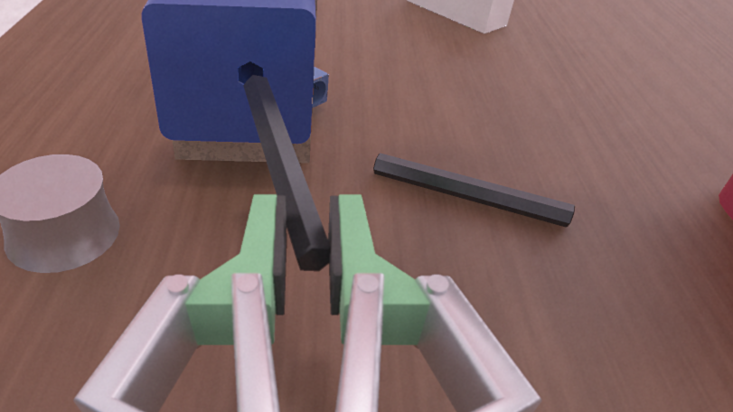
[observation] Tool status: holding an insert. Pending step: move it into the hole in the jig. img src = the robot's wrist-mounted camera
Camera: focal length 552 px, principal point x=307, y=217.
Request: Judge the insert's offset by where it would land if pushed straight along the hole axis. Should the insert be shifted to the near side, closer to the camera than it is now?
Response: No

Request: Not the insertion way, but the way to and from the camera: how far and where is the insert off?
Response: 4.5 mm too close to the camera

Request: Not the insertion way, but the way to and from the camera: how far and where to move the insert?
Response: 4.5 mm farther from the camera

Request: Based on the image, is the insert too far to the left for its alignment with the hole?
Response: No

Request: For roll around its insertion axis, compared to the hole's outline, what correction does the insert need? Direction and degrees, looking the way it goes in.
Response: Clockwise 14°

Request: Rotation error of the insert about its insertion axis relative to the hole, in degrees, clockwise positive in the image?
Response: -14

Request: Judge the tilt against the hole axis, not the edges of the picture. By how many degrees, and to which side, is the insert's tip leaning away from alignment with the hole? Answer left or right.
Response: 13 degrees, left

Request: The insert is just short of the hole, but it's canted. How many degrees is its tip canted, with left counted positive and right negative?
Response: +13°

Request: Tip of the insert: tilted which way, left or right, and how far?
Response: 13° to the left
